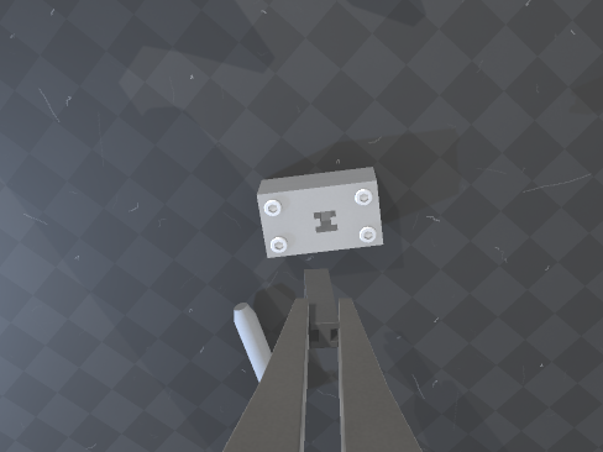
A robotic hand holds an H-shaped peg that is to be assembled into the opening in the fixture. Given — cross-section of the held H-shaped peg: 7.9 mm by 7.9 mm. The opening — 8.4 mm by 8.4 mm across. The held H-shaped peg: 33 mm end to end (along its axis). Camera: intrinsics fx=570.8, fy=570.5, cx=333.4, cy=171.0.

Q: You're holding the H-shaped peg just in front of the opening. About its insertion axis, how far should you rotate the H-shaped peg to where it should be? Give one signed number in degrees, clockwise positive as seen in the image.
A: -8°
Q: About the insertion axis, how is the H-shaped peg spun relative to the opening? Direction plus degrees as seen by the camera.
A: CW 8°
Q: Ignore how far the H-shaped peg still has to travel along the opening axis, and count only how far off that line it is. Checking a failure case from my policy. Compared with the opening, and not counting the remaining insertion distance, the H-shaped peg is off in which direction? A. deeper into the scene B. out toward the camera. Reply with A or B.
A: A
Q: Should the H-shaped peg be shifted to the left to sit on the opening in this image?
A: No
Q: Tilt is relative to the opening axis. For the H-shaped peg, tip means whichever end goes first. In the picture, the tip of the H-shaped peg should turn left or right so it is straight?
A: right
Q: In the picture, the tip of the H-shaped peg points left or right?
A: left
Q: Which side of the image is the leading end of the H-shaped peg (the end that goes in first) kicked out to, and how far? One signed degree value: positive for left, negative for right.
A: 5°
